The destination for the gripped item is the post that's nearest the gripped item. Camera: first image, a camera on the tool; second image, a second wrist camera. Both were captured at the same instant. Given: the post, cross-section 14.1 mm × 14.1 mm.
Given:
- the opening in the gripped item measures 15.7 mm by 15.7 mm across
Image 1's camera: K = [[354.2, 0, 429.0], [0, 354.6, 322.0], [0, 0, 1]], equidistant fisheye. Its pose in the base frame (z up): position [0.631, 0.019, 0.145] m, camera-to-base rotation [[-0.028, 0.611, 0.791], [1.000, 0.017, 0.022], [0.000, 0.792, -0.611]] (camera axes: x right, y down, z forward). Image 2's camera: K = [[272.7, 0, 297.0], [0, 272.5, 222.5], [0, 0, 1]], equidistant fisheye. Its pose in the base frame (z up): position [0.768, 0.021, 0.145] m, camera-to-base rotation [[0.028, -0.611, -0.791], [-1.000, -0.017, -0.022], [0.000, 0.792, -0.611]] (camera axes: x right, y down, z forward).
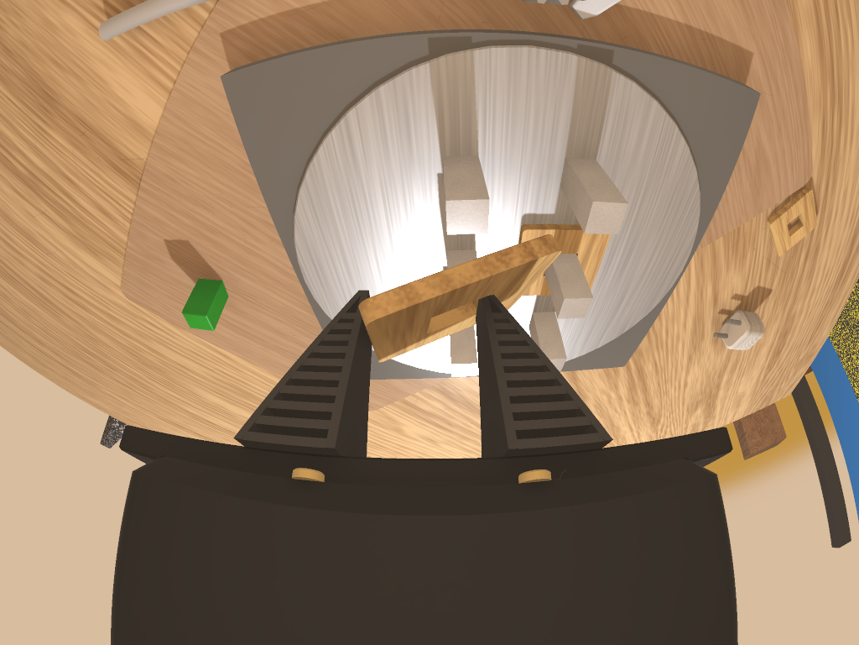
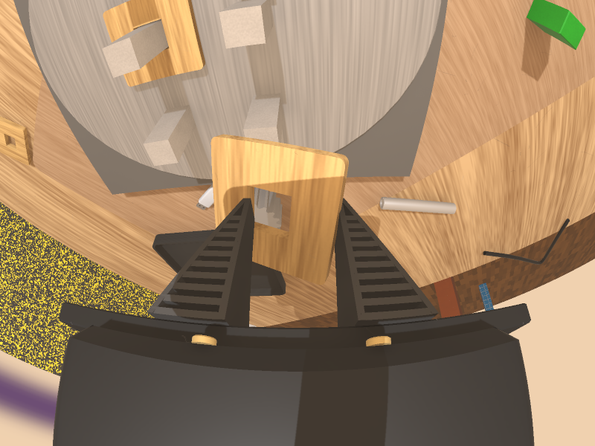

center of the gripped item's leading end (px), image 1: [449, 299]
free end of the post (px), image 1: [467, 217]
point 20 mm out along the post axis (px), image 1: [472, 257]
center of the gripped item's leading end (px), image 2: [274, 207]
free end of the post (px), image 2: [262, 141]
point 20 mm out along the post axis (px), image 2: [257, 172]
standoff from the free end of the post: 3.72 cm
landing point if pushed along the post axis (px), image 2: [279, 142]
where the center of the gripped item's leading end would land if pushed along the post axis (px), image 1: [445, 215]
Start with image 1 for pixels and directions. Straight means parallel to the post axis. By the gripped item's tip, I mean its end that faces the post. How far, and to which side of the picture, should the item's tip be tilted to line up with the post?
20° to the right
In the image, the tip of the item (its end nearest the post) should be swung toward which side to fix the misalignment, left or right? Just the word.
right
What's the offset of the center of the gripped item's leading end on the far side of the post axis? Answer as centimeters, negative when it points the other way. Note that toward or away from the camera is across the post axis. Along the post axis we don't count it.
-0.17
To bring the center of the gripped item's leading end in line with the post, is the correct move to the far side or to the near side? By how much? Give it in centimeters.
far side, 0.17 cm
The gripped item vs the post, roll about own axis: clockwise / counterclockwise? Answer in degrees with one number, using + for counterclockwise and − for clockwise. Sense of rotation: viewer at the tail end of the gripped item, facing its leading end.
-4
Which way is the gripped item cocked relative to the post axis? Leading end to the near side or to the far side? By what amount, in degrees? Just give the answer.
near side, 26 deg
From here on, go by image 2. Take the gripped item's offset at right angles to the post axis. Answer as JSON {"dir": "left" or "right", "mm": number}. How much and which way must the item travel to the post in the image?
{"dir": "left", "mm": 7.5}
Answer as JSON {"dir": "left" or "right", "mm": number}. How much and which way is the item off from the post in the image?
{"dir": "right", "mm": 7.5}
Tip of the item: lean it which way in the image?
Left
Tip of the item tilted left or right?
Right
